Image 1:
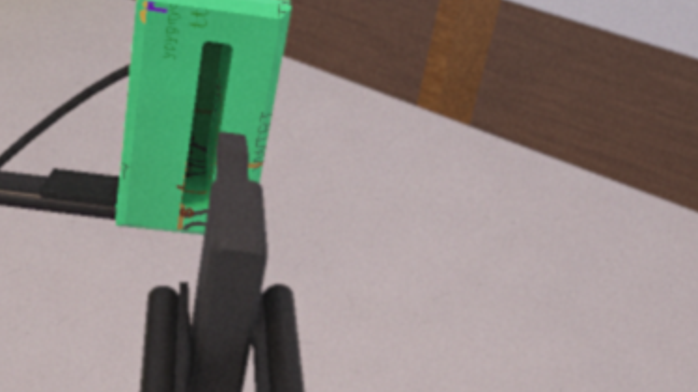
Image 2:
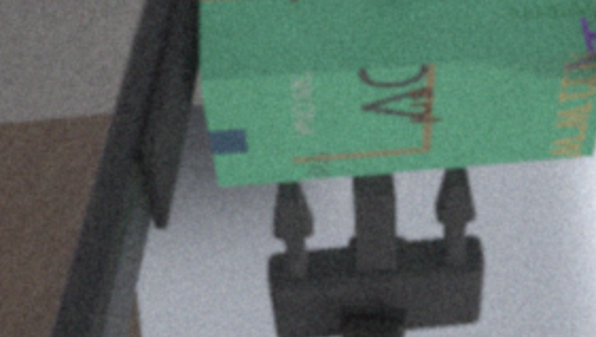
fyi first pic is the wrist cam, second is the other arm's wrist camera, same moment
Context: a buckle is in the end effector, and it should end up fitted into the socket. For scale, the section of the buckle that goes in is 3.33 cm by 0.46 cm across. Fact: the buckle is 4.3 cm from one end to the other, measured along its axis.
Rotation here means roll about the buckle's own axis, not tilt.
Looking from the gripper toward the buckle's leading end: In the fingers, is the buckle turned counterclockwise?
No
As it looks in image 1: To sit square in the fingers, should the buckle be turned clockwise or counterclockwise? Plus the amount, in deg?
Counterclockwise, 8.5°
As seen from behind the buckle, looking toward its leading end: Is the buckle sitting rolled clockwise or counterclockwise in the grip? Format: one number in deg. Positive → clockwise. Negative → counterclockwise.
8.5
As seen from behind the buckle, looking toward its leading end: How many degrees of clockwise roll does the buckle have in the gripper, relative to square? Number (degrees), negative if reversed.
8.5
